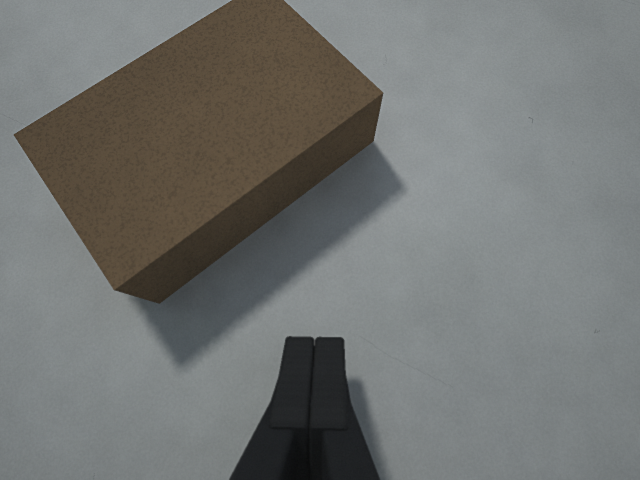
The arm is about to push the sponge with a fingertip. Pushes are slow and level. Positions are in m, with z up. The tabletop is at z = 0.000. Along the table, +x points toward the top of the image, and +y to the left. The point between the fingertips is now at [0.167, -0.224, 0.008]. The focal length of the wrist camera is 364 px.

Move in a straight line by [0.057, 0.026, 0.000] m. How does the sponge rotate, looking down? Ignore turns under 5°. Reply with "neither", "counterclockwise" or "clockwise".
neither

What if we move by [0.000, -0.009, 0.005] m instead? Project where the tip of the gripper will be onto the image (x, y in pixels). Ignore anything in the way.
[349, 363]
